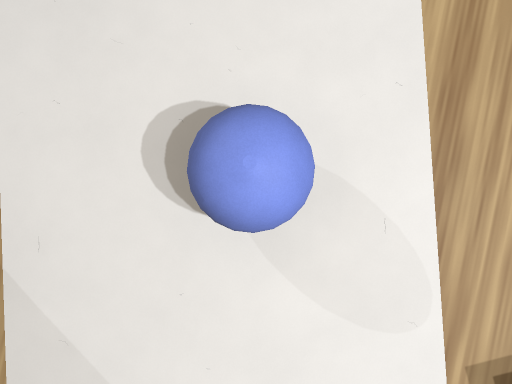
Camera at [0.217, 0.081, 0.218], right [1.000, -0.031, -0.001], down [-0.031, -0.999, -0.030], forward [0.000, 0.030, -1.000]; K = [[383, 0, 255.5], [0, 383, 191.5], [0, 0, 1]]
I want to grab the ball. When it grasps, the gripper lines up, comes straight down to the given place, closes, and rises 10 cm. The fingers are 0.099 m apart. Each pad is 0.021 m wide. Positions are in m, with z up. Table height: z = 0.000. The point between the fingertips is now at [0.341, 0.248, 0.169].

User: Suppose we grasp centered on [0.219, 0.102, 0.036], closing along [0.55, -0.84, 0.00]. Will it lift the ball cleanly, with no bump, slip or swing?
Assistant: Yes.
